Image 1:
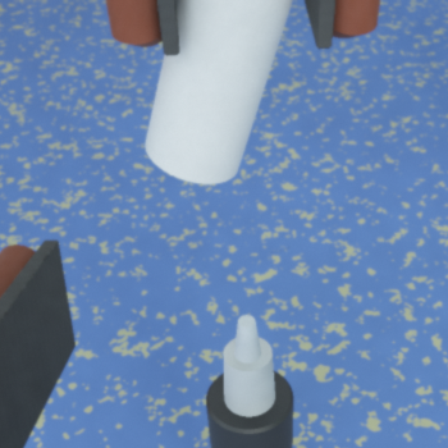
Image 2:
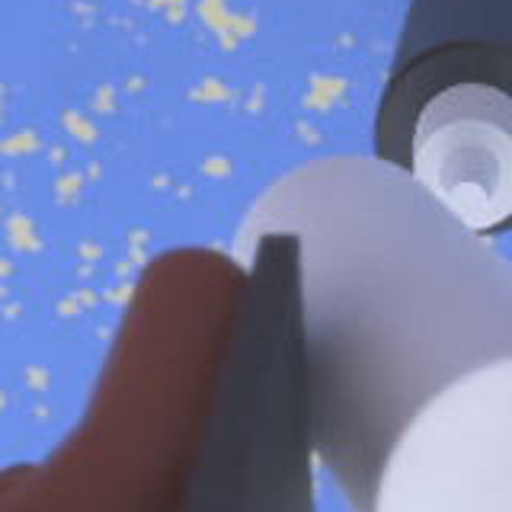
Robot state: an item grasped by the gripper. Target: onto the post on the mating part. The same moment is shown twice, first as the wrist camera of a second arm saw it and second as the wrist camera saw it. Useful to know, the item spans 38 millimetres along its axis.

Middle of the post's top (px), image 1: (246, 321)
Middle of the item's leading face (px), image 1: (192, 156)
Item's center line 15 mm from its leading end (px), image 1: (216, 67)
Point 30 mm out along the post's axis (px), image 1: (240, 182)
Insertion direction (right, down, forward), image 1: [-0.01, 0.72, 0.69]
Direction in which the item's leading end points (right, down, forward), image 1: [-0.31, 0.70, 0.64]
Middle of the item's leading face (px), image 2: (343, 268)
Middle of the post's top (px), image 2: (467, 201)
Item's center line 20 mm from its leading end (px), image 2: (428, 374)
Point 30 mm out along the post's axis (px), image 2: (458, 316)
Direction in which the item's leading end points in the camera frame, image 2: [-0.30, -0.35, 0.89]
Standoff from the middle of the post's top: 32.5 mm
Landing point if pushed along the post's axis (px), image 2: (377, 151)
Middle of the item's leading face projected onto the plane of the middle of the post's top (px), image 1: (206, 309)
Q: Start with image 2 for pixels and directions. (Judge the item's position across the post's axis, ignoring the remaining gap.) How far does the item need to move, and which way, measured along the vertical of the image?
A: 4.0 mm toward the bottom
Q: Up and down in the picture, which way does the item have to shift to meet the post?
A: Down
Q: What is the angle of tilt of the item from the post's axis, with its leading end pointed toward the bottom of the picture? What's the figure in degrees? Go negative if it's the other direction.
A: -1.1
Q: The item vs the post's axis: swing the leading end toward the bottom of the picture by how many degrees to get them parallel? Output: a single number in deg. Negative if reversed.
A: +1.1
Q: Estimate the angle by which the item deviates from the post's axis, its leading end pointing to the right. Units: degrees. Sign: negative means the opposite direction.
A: -17.5
